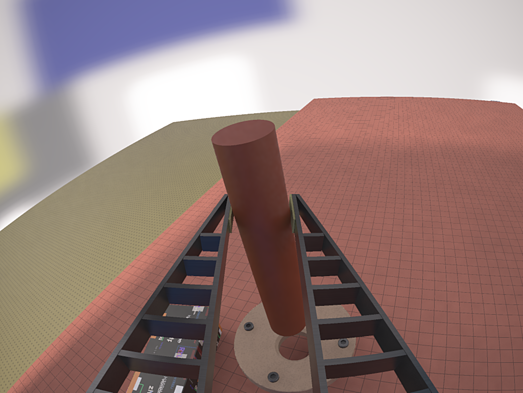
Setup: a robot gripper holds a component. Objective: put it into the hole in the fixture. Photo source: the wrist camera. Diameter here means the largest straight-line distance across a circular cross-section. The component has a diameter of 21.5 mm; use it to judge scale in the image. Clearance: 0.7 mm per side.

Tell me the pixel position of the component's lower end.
(288, 320)

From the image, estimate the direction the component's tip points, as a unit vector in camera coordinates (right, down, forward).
[0.19, 0.82, 0.54]

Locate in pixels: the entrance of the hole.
(295, 343)

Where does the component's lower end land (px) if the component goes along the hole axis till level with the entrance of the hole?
(293, 345)

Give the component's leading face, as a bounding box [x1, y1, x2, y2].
[269, 305, 307, 336]

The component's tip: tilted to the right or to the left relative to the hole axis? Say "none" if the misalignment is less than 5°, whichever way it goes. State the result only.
none

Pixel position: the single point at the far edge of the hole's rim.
(292, 330)

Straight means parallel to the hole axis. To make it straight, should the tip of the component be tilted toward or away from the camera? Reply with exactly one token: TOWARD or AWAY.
TOWARD

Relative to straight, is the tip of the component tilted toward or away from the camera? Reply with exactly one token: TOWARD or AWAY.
AWAY
